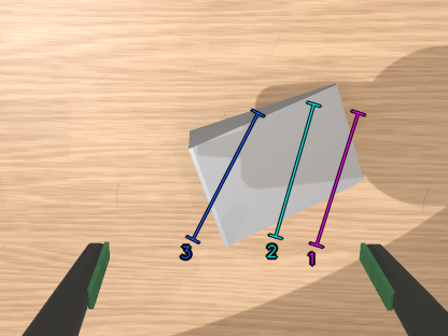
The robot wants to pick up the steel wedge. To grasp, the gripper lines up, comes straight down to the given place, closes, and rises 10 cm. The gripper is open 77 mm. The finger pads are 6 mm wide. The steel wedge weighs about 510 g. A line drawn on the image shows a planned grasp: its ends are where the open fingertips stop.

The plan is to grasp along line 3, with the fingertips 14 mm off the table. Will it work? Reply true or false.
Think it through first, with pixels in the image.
Open fingertips: (192, 239) and (257, 113)
Way in: clear.
The fingers overlap it by 12 mm from their tips.
They meet a corner or a slope.
That's too steep for friction to hold.
Answer: false
